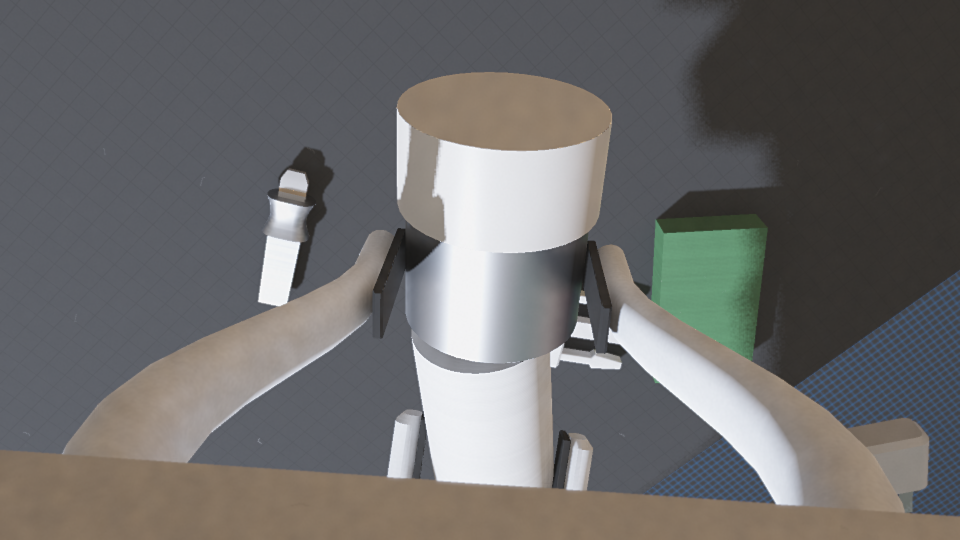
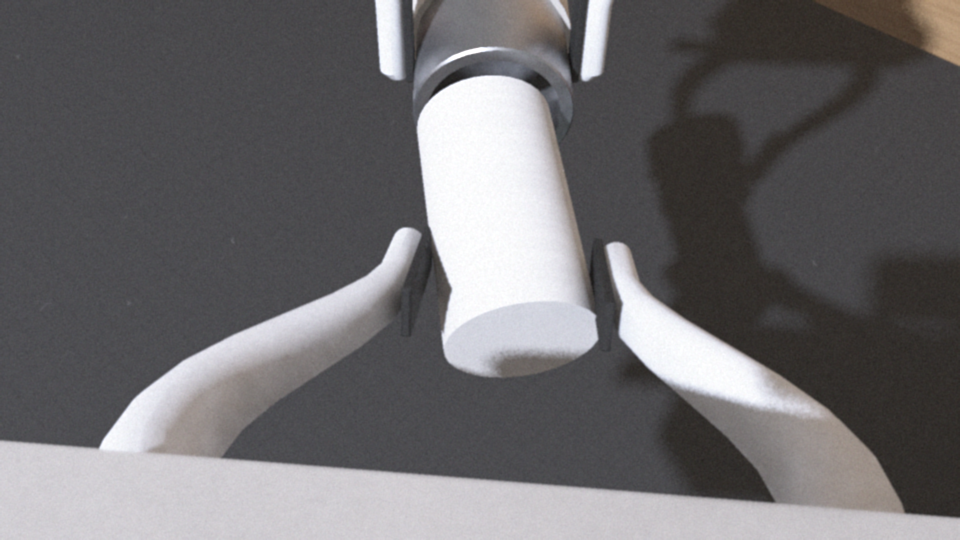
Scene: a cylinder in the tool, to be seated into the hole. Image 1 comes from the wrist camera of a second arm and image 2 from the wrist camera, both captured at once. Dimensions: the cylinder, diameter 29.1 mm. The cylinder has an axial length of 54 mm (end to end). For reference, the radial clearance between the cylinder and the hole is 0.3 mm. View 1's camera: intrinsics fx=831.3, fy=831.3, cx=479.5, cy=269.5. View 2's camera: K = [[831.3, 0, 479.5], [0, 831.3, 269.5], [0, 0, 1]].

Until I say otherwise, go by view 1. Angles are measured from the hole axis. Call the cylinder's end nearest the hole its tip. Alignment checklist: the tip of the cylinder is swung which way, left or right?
left
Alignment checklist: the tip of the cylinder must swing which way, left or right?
right
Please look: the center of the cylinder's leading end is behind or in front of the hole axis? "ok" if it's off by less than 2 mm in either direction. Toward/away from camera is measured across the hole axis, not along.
ok
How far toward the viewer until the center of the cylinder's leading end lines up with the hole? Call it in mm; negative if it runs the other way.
0
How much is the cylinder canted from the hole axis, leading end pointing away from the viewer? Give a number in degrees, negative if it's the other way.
-5
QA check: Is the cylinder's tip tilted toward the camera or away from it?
The tip is tilted 5° toward the camera.
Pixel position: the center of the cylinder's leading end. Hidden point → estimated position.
[480, 325]
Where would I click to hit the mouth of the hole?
[491, 311]
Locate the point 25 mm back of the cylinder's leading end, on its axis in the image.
[488, 408]
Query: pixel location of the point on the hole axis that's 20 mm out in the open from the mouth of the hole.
[486, 385]
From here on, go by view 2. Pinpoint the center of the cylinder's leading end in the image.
[484, 125]
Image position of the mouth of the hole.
[493, 115]
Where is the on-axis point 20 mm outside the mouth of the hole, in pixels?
[496, 180]
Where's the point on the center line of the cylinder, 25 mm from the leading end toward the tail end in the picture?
[500, 217]
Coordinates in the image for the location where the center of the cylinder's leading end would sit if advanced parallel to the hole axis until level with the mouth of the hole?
[483, 114]
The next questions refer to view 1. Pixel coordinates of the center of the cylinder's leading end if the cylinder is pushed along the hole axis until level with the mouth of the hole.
[480, 311]
